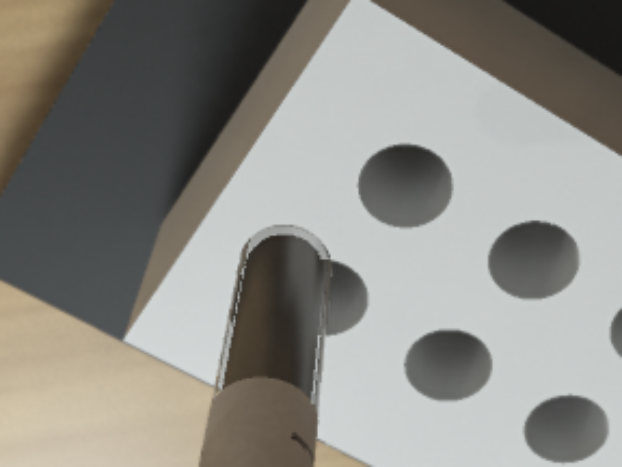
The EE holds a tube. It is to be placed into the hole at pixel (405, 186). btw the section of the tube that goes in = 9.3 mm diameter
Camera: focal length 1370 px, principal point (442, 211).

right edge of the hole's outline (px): (452, 190)
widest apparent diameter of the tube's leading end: 83 px
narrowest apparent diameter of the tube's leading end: 68 px
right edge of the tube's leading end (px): (327, 262)
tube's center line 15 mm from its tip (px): (273, 351)
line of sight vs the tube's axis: 34°
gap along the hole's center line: 0.0282 m
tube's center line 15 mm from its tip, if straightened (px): (272, 344)
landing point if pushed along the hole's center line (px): (306, 135)
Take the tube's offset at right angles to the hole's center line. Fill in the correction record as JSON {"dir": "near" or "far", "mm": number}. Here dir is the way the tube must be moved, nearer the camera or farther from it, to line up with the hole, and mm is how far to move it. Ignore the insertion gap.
{"dir": "far", "mm": 5.6}
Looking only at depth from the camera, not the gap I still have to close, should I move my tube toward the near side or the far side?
Toward the far side.
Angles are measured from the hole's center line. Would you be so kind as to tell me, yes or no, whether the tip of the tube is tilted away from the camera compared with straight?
No
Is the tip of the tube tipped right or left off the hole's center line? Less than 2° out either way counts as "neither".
neither
